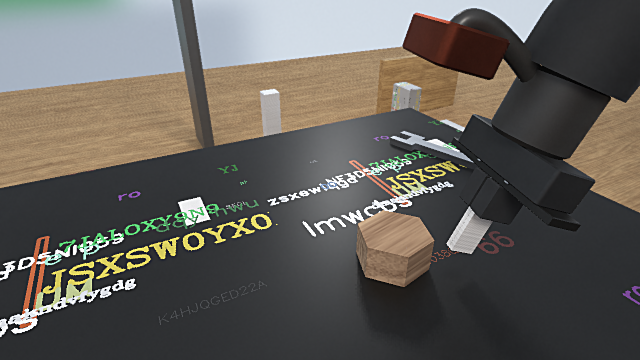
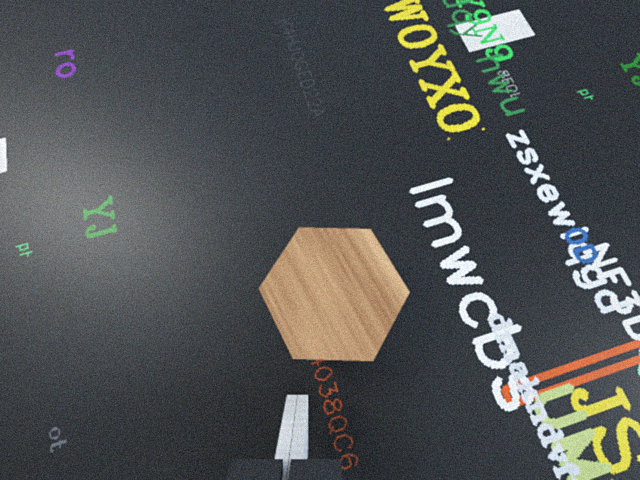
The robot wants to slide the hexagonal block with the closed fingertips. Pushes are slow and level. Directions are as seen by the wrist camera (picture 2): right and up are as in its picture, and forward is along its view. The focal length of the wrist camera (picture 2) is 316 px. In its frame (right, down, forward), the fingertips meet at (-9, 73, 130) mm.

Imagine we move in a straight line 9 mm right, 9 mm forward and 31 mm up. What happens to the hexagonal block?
It slides along with almost no turn.
